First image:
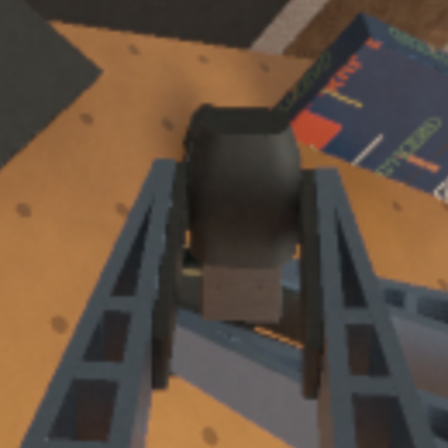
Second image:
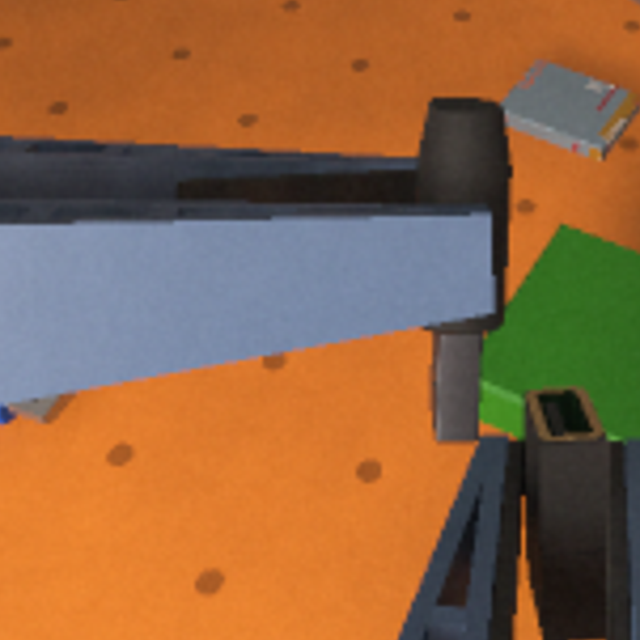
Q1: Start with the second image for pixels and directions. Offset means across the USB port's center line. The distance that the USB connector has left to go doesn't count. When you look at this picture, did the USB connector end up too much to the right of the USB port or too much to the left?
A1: left

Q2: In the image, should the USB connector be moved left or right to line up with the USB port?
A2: Right

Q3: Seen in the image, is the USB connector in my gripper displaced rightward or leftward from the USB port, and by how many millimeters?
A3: Leftward, 12 mm

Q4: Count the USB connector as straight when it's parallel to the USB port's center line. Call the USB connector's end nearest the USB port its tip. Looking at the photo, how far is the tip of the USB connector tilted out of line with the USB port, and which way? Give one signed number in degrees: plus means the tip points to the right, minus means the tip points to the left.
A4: -4°

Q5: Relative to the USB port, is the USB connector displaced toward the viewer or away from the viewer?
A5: Toward the viewer
